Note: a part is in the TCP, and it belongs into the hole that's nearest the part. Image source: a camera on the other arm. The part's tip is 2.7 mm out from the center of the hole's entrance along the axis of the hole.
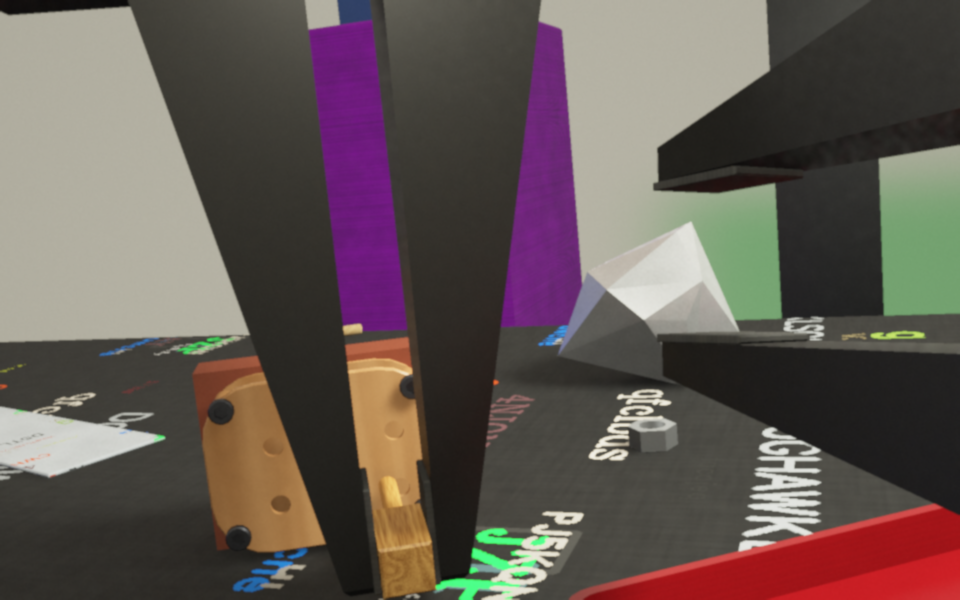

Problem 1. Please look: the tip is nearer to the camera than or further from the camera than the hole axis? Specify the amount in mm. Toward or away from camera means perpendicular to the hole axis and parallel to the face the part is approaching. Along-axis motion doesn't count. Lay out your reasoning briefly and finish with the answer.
Tip at [387, 485], hole at [400, 487]
Gap along the axis ≈ 2.7 mm
Pushed straight in, it lands at [386, 481]
Its miss has a component of 9.0 px nearer to the camera
Scale that way ≈ 3.87 px/mm
Offset = 9.0 / 3.87 = 2.3 mm
=> nearer, 2.3 mm

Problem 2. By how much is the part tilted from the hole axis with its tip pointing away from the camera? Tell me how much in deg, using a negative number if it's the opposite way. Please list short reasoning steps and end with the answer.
If it were straight, the part would be seen about 19° from end-on
It's seen about 21° from end-on
Its rear end leans 21 - 19 = 2° further from the camera, so its tip points nearer to the camera
=> -2

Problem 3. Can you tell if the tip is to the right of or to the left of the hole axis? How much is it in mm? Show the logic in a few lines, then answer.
Tip at [387, 485], hole at [400, 487]
Gap along the axis ≈ 2.7 mm
Pushed straight in, it lands at [386, 481]
Its miss has a component of 12.0 px to the left
Scale that way ≈ 4.07 px/mm
Offset = 12.0 / 4.07 = 2.9 mm
=> left, 2.9 mm

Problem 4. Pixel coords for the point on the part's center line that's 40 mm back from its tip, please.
[403, 553]

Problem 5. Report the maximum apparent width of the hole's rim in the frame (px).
20 px

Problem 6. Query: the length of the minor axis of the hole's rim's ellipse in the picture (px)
19 px

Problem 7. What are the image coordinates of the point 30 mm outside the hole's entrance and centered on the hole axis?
[411, 531]

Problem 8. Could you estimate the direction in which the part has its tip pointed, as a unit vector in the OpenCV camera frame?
[-0.17, -0.17, 0.97]

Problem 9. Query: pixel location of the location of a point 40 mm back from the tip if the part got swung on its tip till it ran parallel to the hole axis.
[401, 547]

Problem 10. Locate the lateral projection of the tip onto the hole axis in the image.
[401, 490]
